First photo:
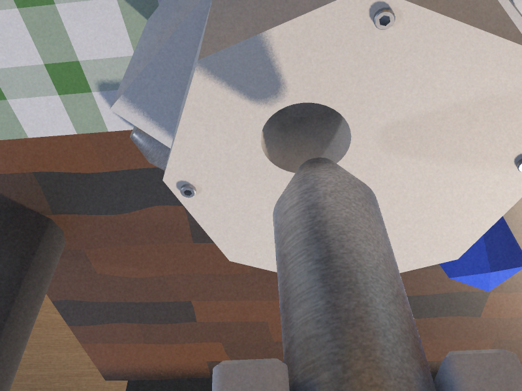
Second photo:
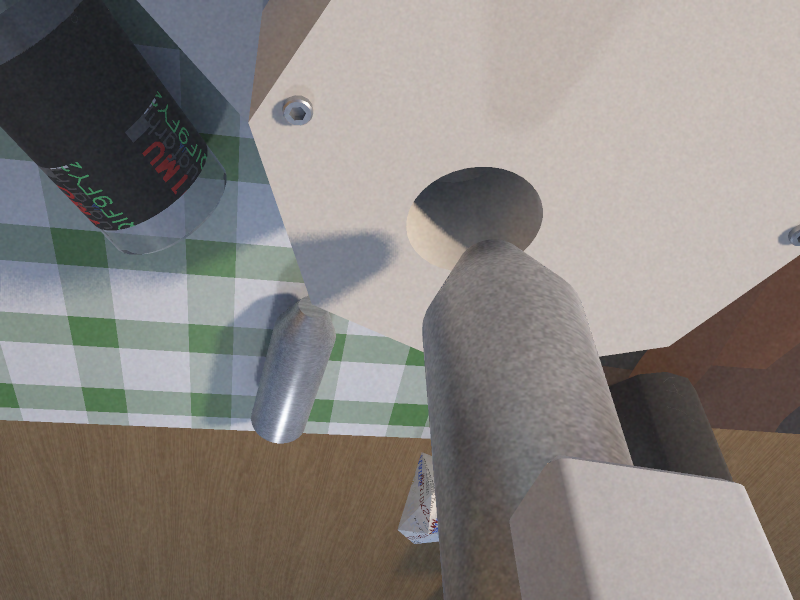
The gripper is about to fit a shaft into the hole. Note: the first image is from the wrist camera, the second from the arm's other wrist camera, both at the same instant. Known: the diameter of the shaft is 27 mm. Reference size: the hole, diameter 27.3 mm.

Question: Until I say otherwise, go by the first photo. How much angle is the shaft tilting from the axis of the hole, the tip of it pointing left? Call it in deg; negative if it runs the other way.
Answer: +4
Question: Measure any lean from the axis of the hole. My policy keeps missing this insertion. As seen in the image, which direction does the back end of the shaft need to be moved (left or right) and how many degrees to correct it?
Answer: Left, 4 degrees
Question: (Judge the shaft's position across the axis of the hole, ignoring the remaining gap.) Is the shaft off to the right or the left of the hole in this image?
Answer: The right
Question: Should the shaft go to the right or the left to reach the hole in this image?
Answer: The left
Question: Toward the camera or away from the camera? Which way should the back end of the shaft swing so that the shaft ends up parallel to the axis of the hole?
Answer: away
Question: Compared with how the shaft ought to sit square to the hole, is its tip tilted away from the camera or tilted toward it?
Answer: Away from the camera
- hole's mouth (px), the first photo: [305, 140]
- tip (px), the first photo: [317, 174]
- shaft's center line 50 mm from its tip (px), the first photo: [346, 328]
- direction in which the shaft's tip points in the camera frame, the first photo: [-0.04, -0.67, 0.74]
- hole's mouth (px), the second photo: [474, 222]
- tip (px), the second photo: [490, 265]
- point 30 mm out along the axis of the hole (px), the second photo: [497, 336]
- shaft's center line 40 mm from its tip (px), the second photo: [525, 441]
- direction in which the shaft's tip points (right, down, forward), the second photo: [-0.04, -0.67, 0.74]
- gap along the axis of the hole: 15 mm
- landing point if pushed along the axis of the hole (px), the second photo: [479, 211]
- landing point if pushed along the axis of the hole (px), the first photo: [315, 140]
